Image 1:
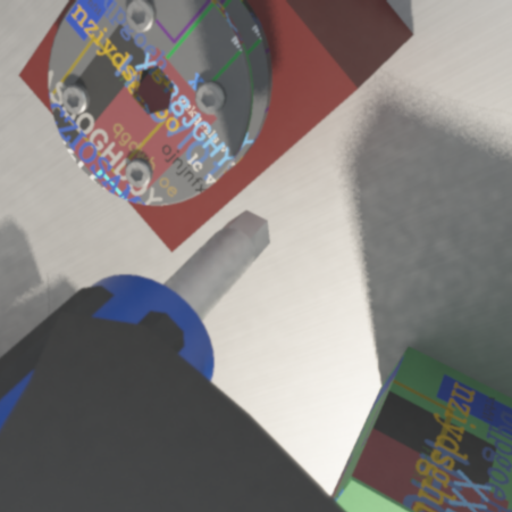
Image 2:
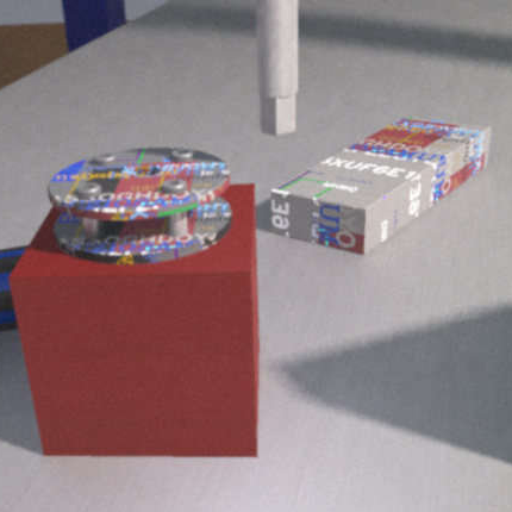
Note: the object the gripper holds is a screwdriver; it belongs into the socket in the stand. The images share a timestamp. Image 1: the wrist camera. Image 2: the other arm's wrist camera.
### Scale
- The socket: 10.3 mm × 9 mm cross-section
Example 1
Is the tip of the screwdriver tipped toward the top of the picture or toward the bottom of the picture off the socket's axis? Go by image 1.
up
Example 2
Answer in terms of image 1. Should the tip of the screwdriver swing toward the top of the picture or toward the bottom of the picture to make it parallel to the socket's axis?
down
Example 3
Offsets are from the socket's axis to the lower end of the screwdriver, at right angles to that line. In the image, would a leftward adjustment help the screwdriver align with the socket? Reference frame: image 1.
Yes
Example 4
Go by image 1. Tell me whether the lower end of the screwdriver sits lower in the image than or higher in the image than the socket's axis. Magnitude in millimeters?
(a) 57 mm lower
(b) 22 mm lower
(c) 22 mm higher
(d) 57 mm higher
b
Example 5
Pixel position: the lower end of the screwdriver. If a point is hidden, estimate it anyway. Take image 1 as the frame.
[250, 231]
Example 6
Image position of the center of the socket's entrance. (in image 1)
[152, 90]
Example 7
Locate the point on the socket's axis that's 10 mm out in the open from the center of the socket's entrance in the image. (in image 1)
[131, 102]
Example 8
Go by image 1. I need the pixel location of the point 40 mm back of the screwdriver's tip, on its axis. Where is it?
[163, 322]
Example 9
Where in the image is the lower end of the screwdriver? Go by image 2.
[278, 130]
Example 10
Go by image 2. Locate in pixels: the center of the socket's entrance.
[142, 171]
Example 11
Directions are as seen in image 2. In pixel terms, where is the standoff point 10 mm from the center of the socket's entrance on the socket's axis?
[138, 134]
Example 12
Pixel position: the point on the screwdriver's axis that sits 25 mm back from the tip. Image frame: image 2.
[276, 28]
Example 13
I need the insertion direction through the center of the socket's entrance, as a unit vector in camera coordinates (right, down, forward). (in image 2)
[0.09, 0.87, 0.49]
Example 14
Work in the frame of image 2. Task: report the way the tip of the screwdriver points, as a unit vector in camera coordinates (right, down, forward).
[0.09, 0.85, 0.52]
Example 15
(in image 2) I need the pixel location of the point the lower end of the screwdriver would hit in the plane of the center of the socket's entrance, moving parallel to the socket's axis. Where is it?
[278, 164]
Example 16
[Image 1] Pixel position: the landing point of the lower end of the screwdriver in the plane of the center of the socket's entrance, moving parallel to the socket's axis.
[264, 215]
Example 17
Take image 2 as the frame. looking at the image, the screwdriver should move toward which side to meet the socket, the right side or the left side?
the left side
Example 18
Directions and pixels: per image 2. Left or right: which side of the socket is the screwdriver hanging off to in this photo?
right
